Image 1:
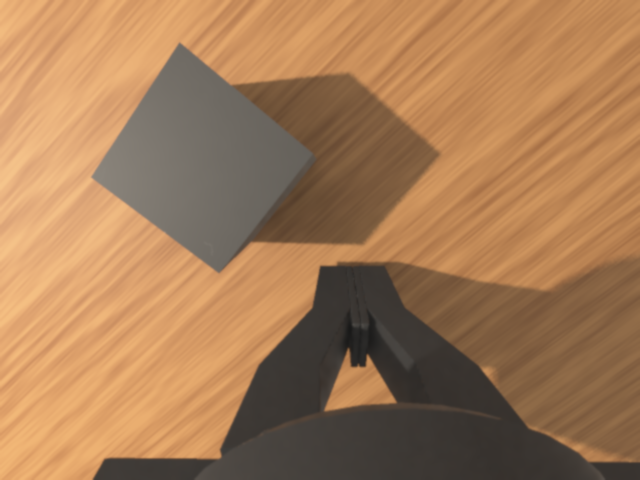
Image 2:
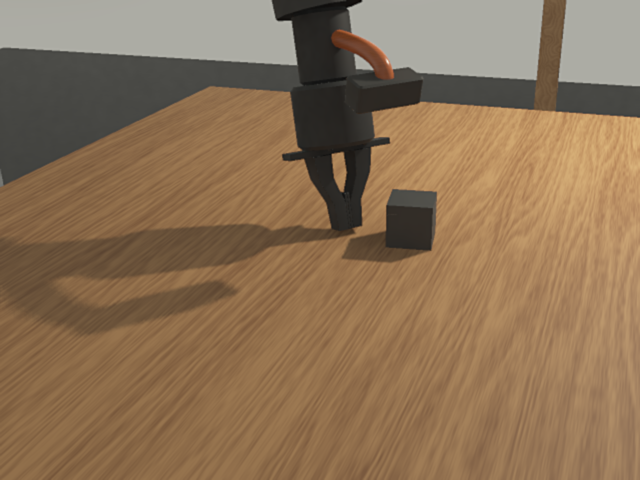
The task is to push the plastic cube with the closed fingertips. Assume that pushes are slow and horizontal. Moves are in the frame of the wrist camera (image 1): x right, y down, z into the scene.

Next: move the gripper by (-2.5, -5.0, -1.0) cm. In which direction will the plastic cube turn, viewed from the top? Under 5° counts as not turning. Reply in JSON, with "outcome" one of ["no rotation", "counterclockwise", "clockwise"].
{"outcome": "counterclockwise"}
